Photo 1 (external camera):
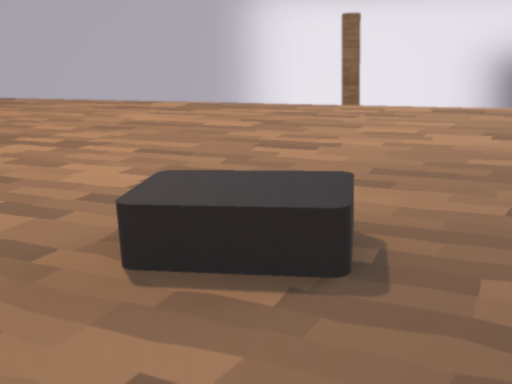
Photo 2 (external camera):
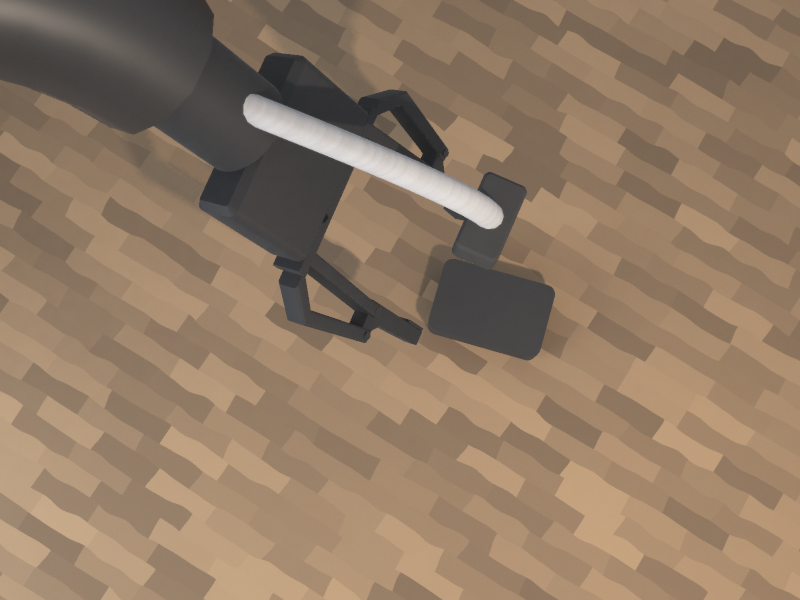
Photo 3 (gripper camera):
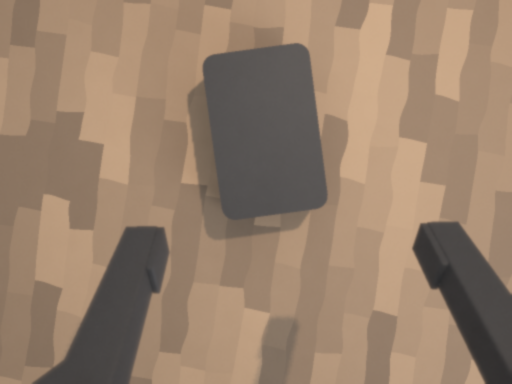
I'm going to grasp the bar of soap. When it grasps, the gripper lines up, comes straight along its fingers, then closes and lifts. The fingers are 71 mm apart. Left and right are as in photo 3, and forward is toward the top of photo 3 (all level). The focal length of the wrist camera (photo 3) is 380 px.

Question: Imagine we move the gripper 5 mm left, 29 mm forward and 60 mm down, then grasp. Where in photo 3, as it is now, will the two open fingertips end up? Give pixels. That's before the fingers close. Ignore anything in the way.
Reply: (186, 151) and (347, 149)

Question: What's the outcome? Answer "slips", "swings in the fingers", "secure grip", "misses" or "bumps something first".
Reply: misses
